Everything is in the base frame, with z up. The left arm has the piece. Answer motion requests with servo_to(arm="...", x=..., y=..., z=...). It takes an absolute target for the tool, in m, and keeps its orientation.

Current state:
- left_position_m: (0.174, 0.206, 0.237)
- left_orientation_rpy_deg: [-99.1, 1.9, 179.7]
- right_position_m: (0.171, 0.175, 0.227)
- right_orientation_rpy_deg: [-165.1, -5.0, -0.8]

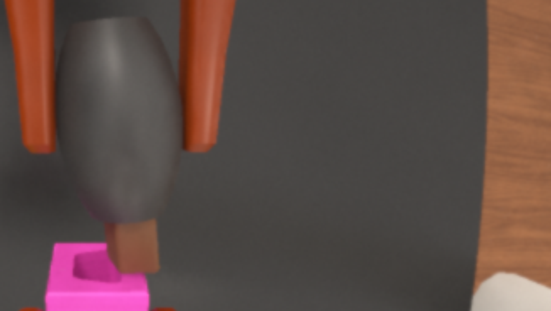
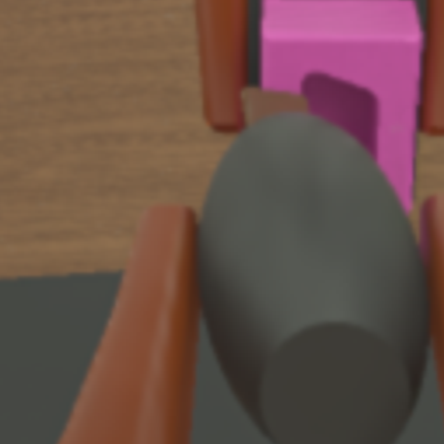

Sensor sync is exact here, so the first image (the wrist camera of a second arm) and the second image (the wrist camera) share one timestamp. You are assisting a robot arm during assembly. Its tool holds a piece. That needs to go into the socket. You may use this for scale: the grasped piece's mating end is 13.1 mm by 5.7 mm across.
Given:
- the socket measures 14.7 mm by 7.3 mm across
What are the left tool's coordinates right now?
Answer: (0.174, 0.206, 0.237)
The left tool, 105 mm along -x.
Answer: servo_to(arm="left", x=0.069, y=0.206, z=0.237)
